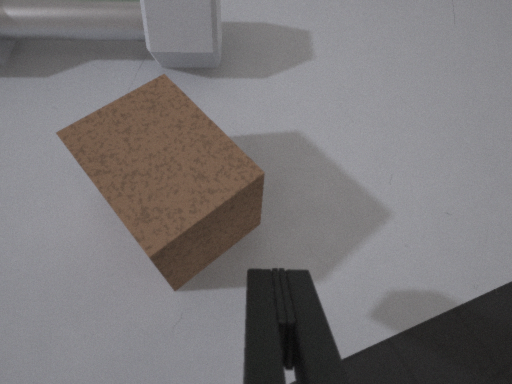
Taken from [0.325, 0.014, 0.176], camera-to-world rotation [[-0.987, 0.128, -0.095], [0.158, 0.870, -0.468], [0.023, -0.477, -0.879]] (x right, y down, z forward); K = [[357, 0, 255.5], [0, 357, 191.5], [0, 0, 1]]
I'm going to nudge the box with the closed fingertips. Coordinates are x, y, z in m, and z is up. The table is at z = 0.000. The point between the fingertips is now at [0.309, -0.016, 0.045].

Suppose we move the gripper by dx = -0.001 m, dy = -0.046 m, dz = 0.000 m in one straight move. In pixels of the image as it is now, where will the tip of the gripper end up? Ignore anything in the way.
[259, 179]

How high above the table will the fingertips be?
0.045 m

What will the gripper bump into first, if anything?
The box
